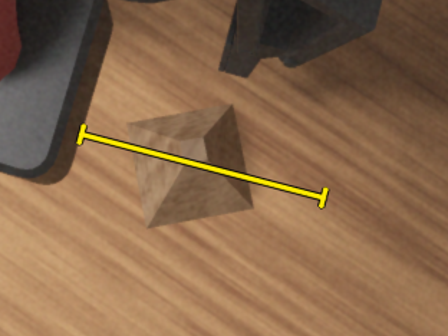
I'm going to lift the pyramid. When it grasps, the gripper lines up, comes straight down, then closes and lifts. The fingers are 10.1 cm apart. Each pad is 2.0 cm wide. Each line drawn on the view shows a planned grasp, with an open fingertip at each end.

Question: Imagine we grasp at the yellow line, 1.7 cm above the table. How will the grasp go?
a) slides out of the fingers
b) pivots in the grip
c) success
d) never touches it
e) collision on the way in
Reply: a
